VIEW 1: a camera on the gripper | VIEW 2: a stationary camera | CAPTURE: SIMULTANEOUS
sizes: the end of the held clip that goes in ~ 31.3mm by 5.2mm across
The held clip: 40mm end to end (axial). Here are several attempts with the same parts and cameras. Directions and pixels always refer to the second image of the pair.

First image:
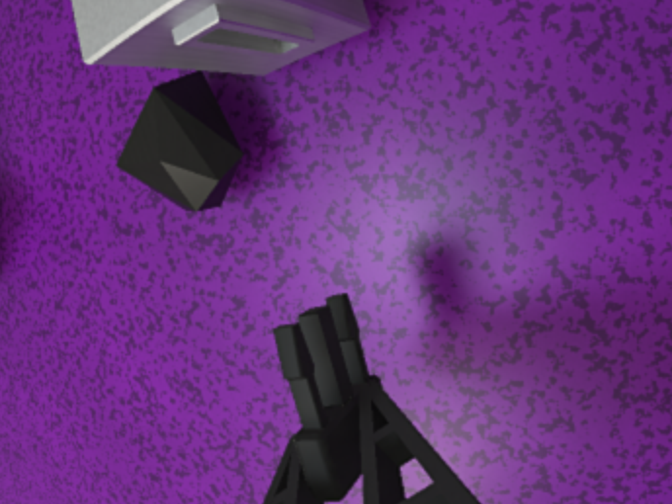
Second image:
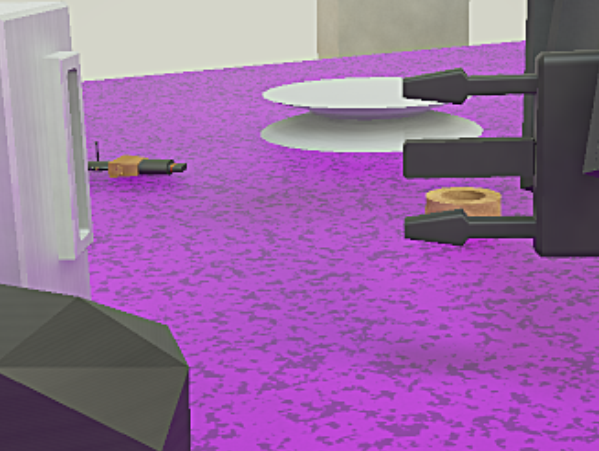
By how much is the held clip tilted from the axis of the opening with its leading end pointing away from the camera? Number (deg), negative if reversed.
+1.7
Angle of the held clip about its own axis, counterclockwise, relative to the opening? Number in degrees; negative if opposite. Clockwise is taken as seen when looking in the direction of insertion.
-2.5
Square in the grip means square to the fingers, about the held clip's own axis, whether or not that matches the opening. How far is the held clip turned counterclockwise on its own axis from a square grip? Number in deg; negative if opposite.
+17.3
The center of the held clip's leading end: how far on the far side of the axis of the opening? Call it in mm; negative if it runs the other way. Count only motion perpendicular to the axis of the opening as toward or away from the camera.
-4.6
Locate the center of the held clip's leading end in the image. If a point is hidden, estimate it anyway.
[403, 158]
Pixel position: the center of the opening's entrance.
[78, 154]
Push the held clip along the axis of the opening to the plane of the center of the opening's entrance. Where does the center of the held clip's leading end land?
[71, 160]
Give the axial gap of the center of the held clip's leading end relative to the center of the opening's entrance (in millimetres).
61.0

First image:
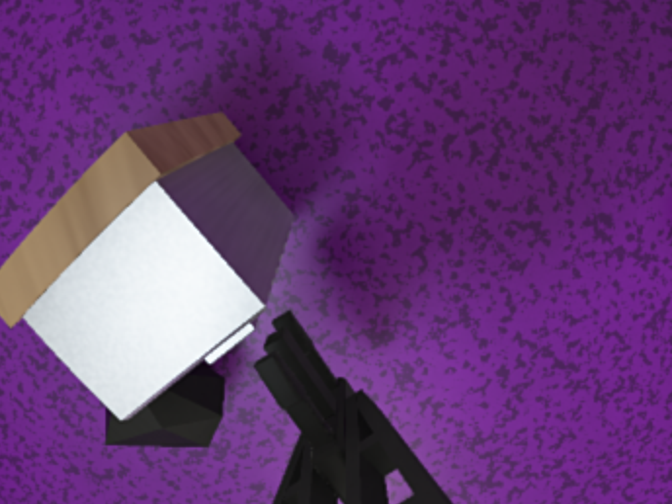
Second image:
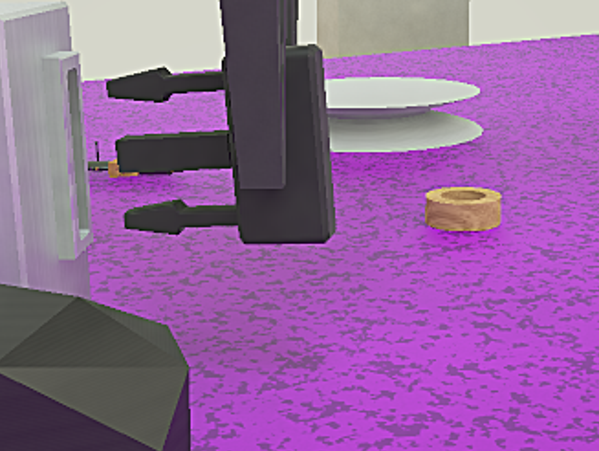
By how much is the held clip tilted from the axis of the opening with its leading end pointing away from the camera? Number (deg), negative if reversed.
+8.1
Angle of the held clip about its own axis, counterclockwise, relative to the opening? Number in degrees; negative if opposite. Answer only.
0.0
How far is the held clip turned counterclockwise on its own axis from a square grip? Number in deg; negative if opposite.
-0.2
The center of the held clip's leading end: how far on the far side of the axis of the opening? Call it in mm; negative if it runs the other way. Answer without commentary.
+0.4
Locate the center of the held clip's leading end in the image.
[120, 154]
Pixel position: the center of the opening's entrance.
[78, 154]
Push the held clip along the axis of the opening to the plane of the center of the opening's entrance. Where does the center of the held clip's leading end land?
[79, 154]
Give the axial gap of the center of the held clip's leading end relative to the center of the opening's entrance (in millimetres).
8.1

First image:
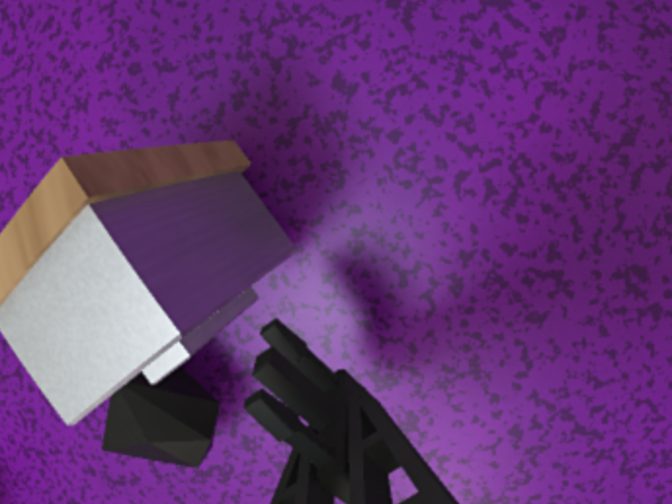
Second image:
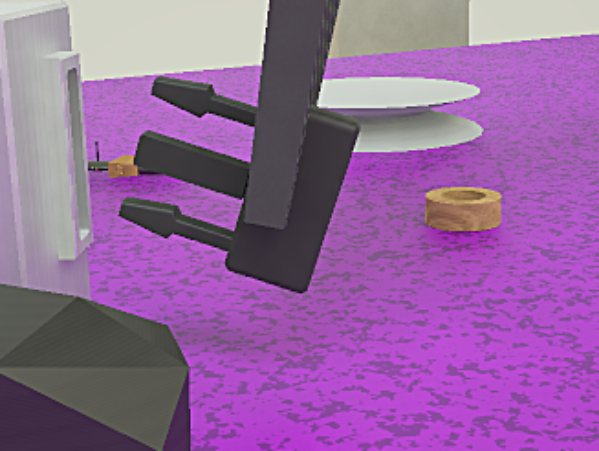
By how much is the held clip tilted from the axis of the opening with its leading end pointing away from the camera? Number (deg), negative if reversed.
-3.7
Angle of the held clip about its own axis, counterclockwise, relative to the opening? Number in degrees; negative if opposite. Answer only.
+0.2
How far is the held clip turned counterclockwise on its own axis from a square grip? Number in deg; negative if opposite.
+7.8
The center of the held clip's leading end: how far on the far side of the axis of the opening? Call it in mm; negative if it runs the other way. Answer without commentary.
+6.5
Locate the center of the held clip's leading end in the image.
[138, 146]
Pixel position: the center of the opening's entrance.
[78, 154]
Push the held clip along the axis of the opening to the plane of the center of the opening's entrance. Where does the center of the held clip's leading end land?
[88, 147]
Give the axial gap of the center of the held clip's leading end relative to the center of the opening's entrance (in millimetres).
10.1
